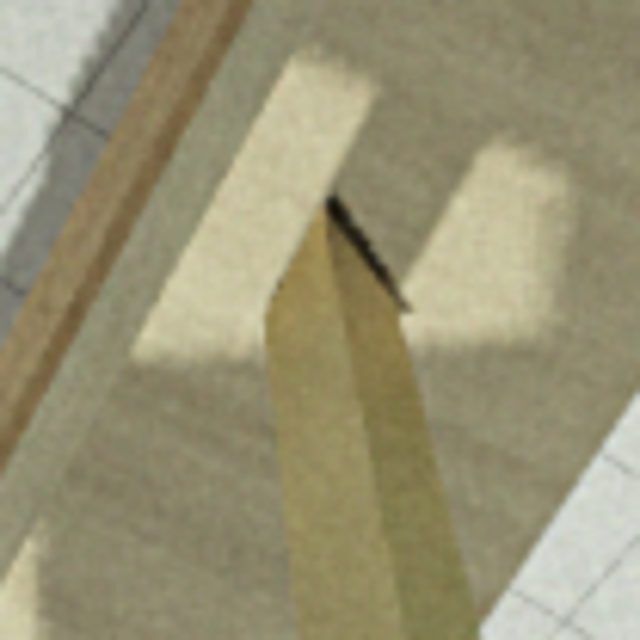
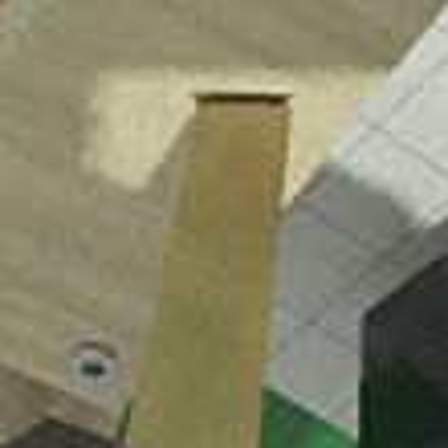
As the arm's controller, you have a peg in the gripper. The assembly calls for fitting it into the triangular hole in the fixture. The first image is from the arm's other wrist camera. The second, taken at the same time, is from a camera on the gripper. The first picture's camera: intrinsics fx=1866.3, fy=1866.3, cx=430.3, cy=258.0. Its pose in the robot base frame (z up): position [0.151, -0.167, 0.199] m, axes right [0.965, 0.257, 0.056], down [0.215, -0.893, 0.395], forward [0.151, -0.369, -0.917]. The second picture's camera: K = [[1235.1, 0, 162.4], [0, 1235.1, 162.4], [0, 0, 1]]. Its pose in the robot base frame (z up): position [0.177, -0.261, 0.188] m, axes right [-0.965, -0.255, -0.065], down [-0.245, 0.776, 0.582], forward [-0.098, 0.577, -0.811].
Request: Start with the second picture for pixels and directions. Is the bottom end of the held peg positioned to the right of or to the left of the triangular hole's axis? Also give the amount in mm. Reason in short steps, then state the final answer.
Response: Tip at (247, 124), triangular hole at (239, 119)
Gap along the axis ≈ 0.4 mm
Pushed straight in, it lands at (247, 121)
Its miss has a component of 7.3 px right
Scale that way ≈ 12.25 px/mm
Offset = 7.3 / 12.25 = 0.6 mm
Final answer: 0.6 mm right

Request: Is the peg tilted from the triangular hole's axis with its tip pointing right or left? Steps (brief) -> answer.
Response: Tip at (247, 124)
30 mm back along its center line: (206, 382)
If it were straight, that would be at (242, 395)
The difference has a component of 35.8 px left
At about 16.22 px/mm, that's 35.8 / 16.22 = 2.2 mm
Its back end leans asin(2.2 / 30) = 4° that way, so its tip points right
Final answer: Right

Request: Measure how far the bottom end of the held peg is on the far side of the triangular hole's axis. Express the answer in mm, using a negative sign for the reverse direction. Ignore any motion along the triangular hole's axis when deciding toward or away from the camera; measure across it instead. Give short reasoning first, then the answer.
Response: The second picture: tip at (247, 124), triangular hole at (239, 119)
The first picture: tip at (326, 274), triangular hole at (337, 274)
Let g be the gap along the axis, d the offset away from the second picture's camera, and s the offset to the right in the second picture
s ≈ 0.6 mm
In the second picture it looks 0.5 mm out along the axis: 0.55 g + 0.83 d = 0.5
In the first picture it looks -0.1 mm out along the axis: 0.4 g - 0.92 d + 0.01 s = -0.1
Solving: g = 0.4 mm, d = 0.3 mm
Final answer: +0.3

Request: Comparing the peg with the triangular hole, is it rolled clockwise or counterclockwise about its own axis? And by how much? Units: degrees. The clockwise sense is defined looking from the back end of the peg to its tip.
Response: 3 degrees counterclockwise

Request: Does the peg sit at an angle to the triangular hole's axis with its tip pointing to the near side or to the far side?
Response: Far side

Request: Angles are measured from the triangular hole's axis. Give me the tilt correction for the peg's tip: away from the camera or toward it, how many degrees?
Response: Toward the camera, 2°
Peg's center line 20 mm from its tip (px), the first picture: (361, 460)
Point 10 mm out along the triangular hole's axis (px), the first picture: (339, 354)
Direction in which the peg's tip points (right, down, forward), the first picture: [-0.13, -0.42, 0.90]
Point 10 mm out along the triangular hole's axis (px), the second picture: (237, 192)
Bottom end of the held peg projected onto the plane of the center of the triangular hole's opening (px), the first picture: (326, 270)

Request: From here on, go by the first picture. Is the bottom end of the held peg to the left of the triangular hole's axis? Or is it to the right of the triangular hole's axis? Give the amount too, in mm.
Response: 0.6 mm left
